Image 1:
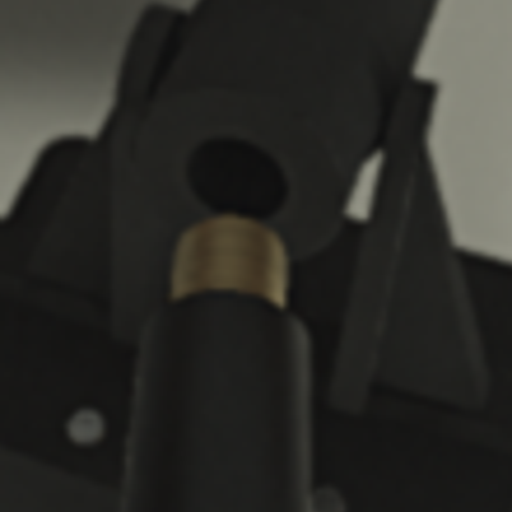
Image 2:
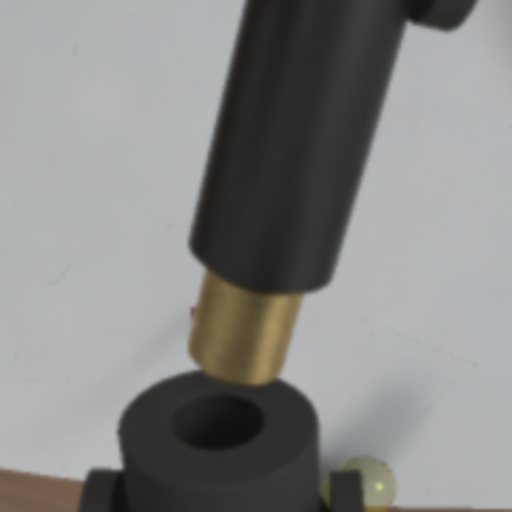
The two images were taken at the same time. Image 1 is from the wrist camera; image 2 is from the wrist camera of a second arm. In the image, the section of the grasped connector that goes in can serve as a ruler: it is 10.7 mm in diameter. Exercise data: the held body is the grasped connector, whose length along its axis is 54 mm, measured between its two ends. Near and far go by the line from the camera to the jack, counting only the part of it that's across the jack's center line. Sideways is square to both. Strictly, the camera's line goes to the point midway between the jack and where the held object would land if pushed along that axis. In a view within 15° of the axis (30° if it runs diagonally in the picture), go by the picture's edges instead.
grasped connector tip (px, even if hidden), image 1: x=230, y=247
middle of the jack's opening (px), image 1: x=236, y=180
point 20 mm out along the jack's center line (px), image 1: x=172, y=310
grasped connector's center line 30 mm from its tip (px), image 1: x=217, y=485
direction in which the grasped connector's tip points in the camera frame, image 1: [0.00, -0.51, 0.86]
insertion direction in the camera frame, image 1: [0.27, -0.48, 0.83]
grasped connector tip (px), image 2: x=232, y=367
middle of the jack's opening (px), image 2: x=217, y=421
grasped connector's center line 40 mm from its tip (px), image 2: x=325, y=13
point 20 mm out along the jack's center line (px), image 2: x=206, y=270
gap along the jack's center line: 8.5 mm
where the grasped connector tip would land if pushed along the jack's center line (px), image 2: x=236, y=427
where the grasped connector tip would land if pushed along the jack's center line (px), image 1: x=255, y=194
